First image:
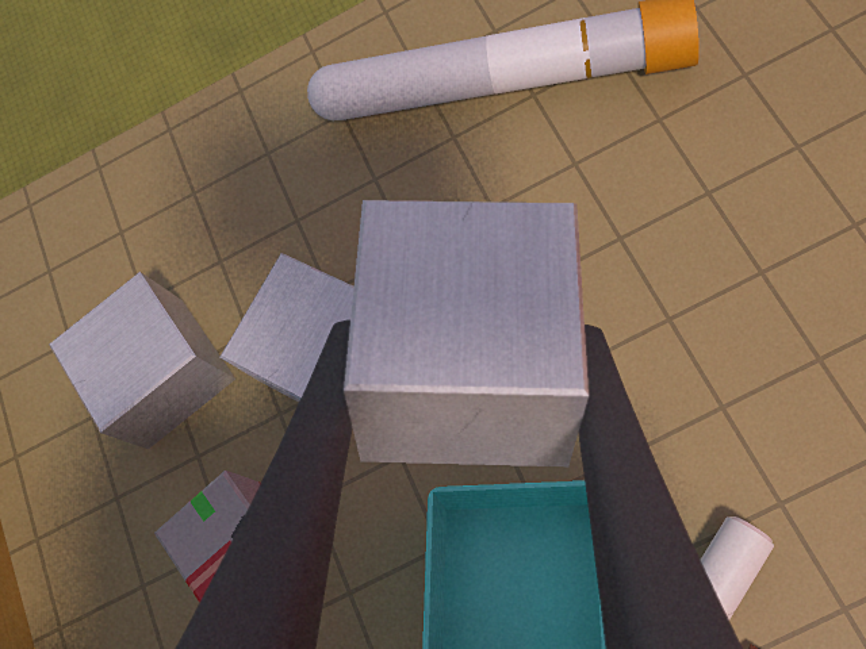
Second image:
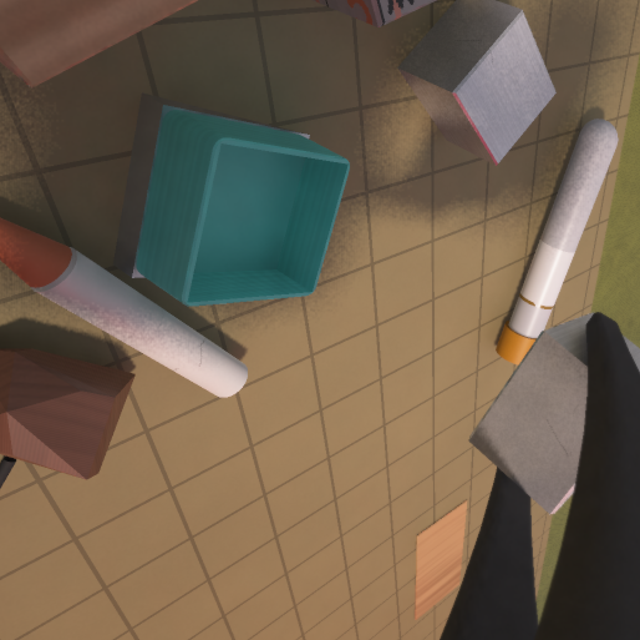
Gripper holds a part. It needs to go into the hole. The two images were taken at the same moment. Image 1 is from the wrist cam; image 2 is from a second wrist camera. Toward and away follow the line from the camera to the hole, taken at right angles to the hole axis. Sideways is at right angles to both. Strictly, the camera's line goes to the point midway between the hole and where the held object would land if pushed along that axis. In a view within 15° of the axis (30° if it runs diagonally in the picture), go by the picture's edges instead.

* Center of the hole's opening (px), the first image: (512, 569)
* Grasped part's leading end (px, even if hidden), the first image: (465, 374)
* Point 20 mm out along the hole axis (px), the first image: (497, 546)
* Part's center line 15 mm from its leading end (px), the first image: (466, 325)
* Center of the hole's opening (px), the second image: (273, 228)
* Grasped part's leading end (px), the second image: (533, 371)
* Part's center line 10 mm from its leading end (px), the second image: (566, 399)
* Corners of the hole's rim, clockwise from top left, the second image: (221, 143), (348, 164), (312, 292), (187, 302)
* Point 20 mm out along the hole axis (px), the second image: (332, 263)
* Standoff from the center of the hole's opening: 71.1 mm
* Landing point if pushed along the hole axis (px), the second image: (314, 242)
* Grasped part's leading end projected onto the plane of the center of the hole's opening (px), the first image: (526, 505)
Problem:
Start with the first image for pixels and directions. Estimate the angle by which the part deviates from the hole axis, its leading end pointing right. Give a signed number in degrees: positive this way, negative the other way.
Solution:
-11.7
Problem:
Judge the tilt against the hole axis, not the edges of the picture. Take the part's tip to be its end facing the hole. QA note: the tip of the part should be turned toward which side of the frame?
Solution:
Right
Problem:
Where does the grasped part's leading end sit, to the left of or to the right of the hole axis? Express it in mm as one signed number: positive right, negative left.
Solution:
9.6
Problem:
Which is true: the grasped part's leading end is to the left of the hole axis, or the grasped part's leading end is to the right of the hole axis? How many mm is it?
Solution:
9.6 mm right
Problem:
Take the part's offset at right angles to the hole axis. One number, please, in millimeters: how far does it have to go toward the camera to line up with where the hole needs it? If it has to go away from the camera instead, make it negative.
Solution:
+11.2 mm
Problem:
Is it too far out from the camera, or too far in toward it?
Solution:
Too far out from the camera, 11.2 mm.
